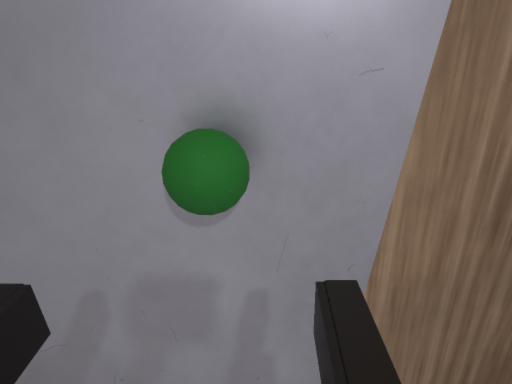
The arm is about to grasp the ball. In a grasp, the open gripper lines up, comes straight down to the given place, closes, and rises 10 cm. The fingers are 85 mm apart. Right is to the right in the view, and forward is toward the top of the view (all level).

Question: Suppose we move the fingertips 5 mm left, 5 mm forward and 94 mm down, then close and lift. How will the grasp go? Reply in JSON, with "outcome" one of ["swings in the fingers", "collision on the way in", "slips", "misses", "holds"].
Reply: {"outcome": "holds"}

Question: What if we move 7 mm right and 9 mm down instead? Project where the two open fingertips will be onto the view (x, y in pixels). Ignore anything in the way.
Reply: (77, 289) and (331, 287)

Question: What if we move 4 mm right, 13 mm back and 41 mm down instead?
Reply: (116, 262) and (310, 259)

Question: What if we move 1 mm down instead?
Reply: (44, 305) and (313, 303)

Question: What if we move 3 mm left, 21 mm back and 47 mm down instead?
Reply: (109, 269) and (291, 266)
